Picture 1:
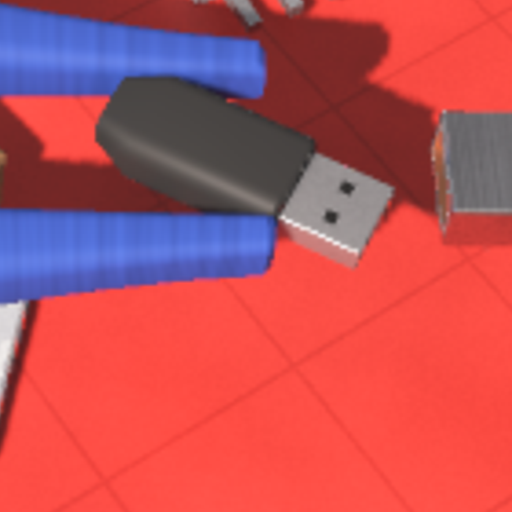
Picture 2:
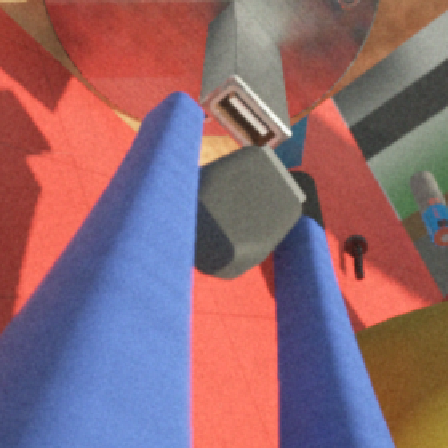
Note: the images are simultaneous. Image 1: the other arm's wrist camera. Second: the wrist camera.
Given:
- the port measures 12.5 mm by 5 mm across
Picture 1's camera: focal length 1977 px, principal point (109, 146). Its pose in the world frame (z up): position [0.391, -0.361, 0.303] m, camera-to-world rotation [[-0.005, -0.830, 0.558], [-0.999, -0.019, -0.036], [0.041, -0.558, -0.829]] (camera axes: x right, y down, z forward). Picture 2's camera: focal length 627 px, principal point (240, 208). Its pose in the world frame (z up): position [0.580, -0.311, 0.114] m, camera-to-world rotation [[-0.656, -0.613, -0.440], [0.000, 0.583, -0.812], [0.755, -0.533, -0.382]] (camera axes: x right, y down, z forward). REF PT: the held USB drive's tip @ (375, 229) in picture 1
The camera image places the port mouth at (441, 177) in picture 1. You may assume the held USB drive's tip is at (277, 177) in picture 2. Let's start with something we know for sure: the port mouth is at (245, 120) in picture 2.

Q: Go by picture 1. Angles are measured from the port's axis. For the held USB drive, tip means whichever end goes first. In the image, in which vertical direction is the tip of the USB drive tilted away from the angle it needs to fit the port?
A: Down
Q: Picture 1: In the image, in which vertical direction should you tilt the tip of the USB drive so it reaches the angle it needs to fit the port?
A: Up
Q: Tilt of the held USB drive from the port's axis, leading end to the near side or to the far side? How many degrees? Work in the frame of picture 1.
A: 15.0 degrees to the near side
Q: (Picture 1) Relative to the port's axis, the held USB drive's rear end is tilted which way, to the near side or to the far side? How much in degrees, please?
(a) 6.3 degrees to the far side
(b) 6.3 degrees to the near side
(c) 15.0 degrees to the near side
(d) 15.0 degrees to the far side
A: d
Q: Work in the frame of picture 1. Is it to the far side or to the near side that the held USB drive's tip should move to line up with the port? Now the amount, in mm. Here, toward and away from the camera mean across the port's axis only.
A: 4.7 mm to the far side
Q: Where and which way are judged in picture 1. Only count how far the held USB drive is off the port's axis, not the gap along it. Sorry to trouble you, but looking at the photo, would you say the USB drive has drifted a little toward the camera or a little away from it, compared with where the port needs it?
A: toward
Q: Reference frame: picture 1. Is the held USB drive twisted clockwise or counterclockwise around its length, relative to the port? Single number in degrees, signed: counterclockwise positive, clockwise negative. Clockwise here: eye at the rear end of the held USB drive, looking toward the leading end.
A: 0.0
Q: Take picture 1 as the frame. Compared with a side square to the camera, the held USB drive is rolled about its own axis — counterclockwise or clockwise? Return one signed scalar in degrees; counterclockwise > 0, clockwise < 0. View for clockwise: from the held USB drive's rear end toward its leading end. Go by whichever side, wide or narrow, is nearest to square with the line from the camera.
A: +32.8
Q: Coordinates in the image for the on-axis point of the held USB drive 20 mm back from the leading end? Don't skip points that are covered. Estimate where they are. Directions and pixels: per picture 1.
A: (240, 167)
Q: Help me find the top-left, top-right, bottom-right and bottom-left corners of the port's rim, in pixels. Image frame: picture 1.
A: (439, 129), (449, 206), (442, 226), (433, 149)
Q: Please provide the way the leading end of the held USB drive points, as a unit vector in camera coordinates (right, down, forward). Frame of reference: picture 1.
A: [0.89, 0.41, -0.22]
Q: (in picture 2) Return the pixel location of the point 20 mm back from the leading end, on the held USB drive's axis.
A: (246, 201)
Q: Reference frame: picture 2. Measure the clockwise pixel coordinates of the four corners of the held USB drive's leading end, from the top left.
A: (248, 157), (267, 143), (307, 197), (287, 211)
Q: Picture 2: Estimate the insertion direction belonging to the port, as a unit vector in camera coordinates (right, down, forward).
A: [0.00, -0.58, 0.81]
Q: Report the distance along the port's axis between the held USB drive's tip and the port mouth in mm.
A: 9.7 mm
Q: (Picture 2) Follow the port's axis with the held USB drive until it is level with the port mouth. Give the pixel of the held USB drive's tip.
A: (275, 150)
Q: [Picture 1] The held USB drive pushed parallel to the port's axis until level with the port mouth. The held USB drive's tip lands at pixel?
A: (447, 230)
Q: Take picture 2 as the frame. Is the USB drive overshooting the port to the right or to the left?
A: right
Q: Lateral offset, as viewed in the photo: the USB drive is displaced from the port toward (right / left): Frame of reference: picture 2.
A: Right
